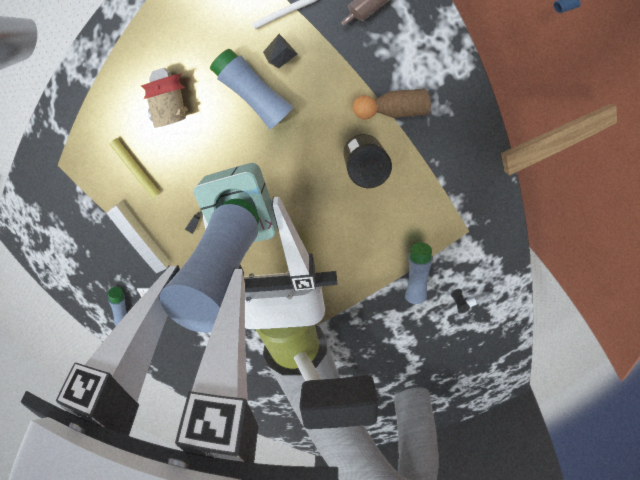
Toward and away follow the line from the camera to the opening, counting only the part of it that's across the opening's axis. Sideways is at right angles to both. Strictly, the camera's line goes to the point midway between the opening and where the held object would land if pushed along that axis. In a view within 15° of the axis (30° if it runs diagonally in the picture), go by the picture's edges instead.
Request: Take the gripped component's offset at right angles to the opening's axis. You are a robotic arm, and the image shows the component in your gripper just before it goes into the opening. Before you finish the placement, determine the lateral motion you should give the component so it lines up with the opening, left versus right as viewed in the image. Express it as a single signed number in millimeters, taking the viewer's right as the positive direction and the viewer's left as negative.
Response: -4 mm
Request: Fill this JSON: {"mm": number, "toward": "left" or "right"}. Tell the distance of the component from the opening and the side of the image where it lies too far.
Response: {"mm": 4, "toward": "right"}
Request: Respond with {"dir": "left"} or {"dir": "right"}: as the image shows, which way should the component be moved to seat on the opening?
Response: {"dir": "left"}
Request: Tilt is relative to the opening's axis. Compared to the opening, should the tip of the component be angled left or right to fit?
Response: Left.
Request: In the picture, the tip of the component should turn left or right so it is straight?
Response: left
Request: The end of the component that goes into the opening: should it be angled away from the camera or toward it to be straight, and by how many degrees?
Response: Away from the camera, 1.7°
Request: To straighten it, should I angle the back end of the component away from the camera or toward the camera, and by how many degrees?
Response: Toward the camera, 1.7 degrees
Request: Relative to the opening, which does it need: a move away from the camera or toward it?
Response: toward
